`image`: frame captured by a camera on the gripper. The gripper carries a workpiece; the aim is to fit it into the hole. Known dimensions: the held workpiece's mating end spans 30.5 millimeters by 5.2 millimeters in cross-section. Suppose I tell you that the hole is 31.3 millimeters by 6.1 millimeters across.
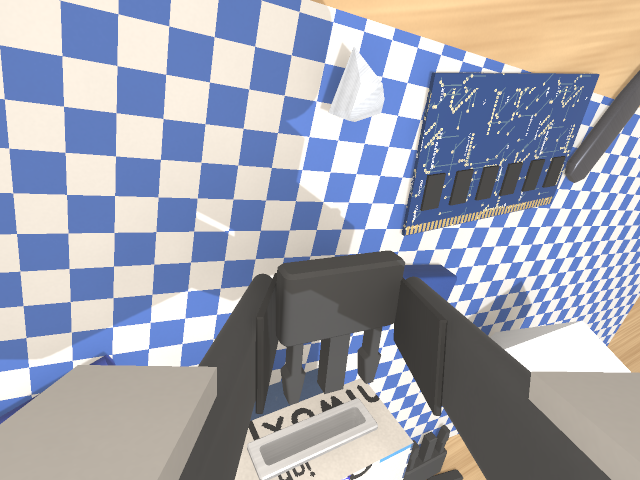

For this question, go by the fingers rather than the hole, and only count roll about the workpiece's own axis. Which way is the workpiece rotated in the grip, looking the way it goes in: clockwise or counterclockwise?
counterclockwise

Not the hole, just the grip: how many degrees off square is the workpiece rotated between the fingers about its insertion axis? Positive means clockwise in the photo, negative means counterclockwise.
-24°

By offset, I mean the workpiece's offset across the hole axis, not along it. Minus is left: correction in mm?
-2.7 mm

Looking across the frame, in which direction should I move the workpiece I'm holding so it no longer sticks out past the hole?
To the left.

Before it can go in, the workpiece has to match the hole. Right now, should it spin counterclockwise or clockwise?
counterclockwise

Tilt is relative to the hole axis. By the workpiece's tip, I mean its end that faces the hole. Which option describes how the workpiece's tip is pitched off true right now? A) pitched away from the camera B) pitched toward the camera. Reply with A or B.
B

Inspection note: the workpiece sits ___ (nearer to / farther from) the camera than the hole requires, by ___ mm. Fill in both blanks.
Farther from, 10.8 mm

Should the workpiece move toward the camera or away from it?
toward
